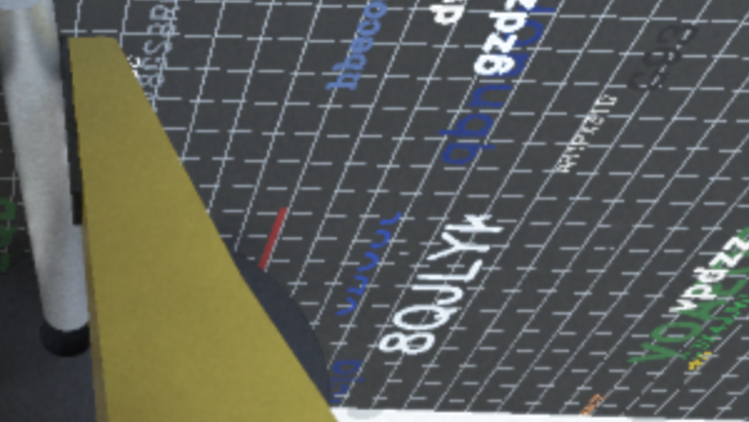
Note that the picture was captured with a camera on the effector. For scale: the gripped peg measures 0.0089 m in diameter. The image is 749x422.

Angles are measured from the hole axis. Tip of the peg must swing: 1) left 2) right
1
